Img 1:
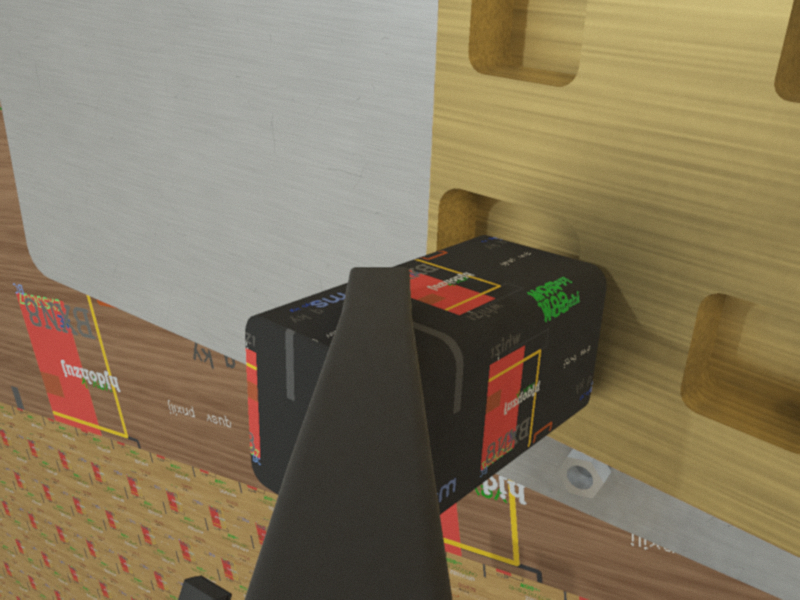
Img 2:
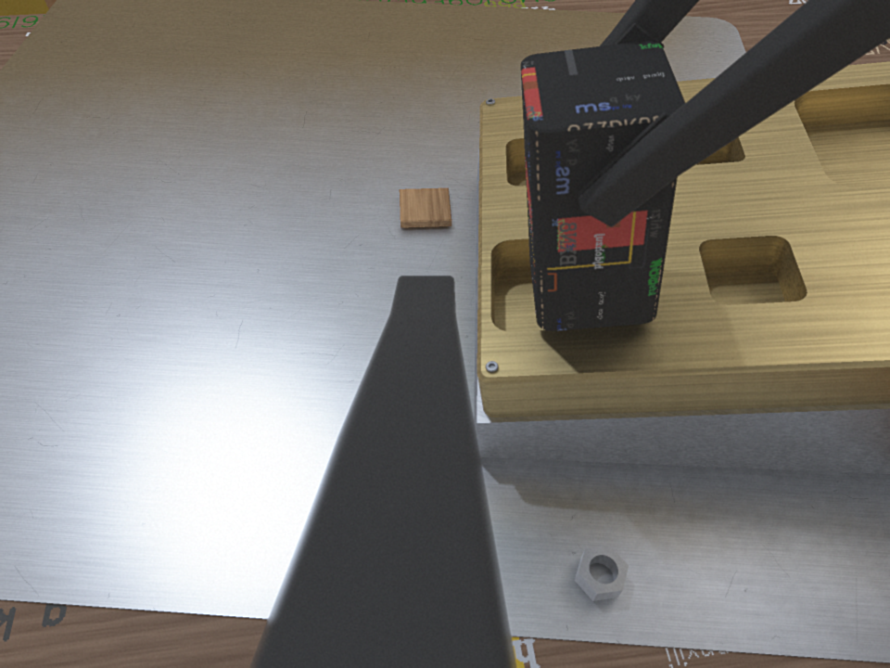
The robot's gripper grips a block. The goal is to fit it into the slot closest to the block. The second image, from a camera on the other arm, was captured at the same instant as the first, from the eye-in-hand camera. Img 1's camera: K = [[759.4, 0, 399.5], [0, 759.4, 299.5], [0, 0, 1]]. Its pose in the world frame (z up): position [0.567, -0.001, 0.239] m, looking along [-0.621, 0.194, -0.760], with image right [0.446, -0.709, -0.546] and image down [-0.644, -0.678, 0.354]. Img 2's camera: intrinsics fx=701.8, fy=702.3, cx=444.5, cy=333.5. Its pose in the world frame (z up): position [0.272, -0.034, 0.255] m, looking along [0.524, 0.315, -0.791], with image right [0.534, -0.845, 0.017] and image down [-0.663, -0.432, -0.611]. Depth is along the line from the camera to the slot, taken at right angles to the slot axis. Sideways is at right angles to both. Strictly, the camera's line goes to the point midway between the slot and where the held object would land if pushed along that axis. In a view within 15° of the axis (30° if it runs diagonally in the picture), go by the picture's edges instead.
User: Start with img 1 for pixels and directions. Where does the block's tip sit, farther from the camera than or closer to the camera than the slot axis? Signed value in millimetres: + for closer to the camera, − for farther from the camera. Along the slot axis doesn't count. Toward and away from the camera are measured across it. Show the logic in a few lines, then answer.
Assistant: Img 1: leading end at [530, 320], slot at [499, 280]
Img 2: leading end at [590, 285], slot at [552, 280]
Let g be the gap along the axis, d the offset away from img 1's camera, and s the offset downward in img 1
s ≈ 14.0 mm
In img 1 it looks -2.4 mm out along the axis: 0.64 g + 0.77 d - 0.04 s = -2.4
In img 2 it looks -2.2 mm out along the axis: 0.67 g - 0.53 d - 0.52 s = -2.2
Solving: g = 3.4 mm, d = -5.2 mm
Answer: 5.2
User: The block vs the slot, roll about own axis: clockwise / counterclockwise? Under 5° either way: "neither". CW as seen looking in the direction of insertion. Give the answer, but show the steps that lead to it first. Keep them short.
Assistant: Across its leading end, its midline runs from [523, 385] to [537, 250]
Matched to the slot, that would run from [520, 384] to [540, 251]
So it's rolled about 2° counterclockwise
Answer: neither
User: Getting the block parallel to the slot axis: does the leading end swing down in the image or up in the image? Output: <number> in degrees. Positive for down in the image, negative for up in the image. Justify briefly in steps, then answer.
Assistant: Leading end at [530, 320]
30 mm back along its center line: [465, 354]
If it were straight, that would be at [465, 359]
The difference has a component of 4.4 px up in the image
At about 4.01 px/mm, that's 4.4 / 4.01 = 1.1 mm
Its back end leans asin(1.1 / 30) = 2° that way, so its leading end points down in the image
Answer: -2
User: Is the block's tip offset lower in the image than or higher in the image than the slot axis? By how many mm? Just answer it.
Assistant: Lower, 14.0 mm
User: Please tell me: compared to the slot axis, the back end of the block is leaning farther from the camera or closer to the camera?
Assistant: Closer
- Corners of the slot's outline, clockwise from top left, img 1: [439, 182], [584, 223], [561, 381], [432, 325]
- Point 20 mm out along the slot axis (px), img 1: [457, 302]
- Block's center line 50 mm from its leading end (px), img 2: [594, 175]
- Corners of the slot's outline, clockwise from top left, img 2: [490, 241], [609, 233], [623, 326], [491, 332]
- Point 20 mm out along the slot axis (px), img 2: [552, 243]
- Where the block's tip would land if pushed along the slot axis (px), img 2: [589, 292]
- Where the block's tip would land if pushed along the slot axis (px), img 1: [537, 316]
